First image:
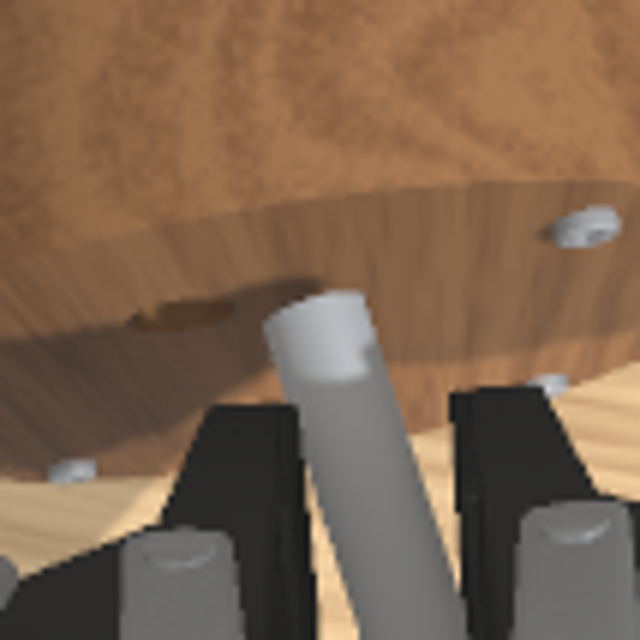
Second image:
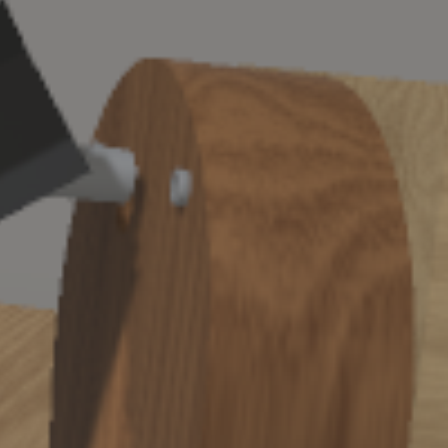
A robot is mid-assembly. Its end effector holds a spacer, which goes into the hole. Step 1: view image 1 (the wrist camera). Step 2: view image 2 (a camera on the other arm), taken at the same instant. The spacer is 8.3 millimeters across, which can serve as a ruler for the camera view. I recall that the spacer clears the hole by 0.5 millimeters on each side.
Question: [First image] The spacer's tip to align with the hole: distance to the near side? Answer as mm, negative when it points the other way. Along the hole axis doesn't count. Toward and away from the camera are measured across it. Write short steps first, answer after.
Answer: The first image: tip at (313, 312), hole at (182, 316)
The second image: tip at (125, 176), hole at (124, 206)
Let g be the gap along the axis, d the offset away from the first image's camera, and s the offset to the right in the first image
s ≈ 10.6 mm
In the first image it looks 1.2 mm out along the axis: 0.96 g + 0.27 d - 0.01 s = 1.2
In the second image it looks -4.6 mm across the axis (down is positive): 0.99 d + 0.14 s = -4.6
Solving: g = 3.1 mm, d = -6.1 mm
=> -6.1
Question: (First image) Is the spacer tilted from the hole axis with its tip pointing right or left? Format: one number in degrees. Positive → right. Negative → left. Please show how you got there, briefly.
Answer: Tip at (313, 312)
20 mm back along its center line: (389, 551)
If it were straight, that would be at (358, 559)
The difference has a component of 32.2 px right
At about 13.06 px/mm, that's 32.2 / 13.06 = 2.5 mm
Its rear end leans asin(2.5 / 20) = 7° that way, so its tip points left
=> -7
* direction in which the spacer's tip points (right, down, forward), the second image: [0.94, 0.09, 0.34]
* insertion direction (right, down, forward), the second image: [0.97, 0.10, 0.22]
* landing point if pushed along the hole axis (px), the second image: (145, 178)
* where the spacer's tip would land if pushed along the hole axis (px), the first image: (306, 274)
